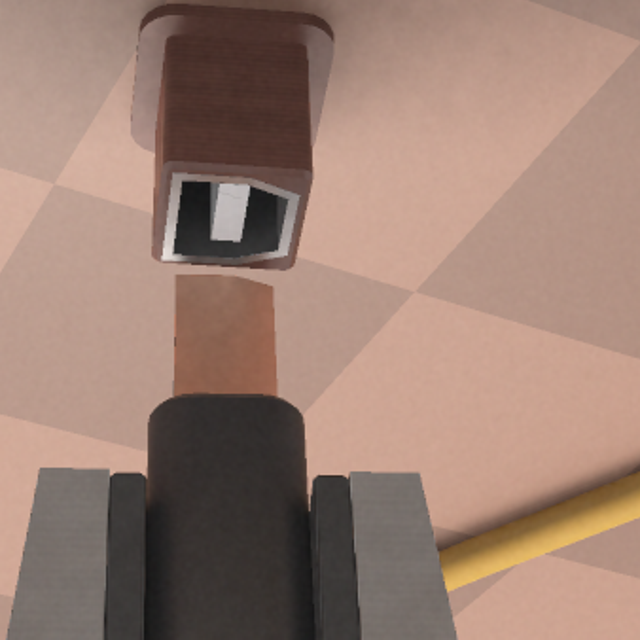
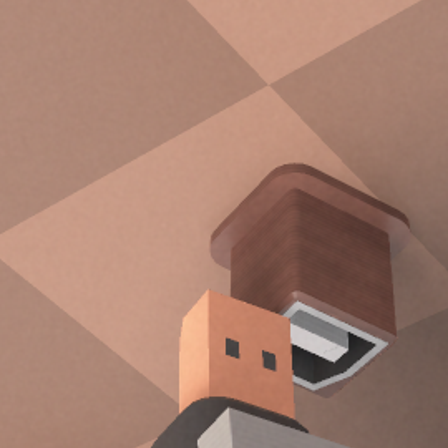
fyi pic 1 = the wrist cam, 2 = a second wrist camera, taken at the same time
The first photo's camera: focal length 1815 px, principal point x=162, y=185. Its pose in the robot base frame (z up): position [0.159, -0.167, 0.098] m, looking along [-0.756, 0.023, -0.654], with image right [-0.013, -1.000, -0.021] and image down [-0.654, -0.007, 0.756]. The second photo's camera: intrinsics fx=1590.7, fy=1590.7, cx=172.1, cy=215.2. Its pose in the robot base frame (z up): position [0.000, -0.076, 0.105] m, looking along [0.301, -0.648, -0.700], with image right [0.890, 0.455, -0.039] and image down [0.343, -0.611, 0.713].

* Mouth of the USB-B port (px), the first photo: x=230, y=221
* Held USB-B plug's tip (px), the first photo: x=223, y=307
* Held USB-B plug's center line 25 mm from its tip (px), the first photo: x=227, y=600
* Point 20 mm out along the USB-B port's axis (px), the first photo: x=231, y=457
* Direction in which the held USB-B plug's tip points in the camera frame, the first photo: [0.01, -0.73, 0.68]
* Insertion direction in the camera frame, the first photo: [0.02, -0.76, 0.65]
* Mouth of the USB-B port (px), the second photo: x=312, y=349
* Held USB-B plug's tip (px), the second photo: x=228, y=325
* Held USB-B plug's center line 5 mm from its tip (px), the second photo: x=228, y=371
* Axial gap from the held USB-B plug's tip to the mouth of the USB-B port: 1.2 mm
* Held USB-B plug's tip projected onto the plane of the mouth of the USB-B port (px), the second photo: x=228, y=315
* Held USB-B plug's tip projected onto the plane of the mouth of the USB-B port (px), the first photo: x=223, y=294

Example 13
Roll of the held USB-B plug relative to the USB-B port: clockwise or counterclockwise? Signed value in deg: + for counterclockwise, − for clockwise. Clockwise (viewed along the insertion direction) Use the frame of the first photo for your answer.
4

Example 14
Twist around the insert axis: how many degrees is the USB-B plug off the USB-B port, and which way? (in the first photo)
4°, counterclockwise

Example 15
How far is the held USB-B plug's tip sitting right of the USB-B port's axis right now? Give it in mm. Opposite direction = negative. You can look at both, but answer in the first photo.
-0.6

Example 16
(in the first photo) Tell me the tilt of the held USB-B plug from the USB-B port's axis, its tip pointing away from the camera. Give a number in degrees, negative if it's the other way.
2

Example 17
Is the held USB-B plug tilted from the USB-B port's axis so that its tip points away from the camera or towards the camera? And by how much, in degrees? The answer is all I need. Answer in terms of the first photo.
Away, 2°

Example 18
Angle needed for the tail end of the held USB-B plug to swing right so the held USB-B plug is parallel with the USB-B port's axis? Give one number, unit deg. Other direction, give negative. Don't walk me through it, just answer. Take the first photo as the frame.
-1

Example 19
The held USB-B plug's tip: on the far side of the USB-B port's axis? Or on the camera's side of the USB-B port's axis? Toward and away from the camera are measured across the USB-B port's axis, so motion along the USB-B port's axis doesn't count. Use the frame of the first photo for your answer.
Far side

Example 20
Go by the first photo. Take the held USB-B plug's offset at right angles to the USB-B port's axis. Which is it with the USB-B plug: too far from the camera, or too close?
Too far from the camera, 8.7 mm.

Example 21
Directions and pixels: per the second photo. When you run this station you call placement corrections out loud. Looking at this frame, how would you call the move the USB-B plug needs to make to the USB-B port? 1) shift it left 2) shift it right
2

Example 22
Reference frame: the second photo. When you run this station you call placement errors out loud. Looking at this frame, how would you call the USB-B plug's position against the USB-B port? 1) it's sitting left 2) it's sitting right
1
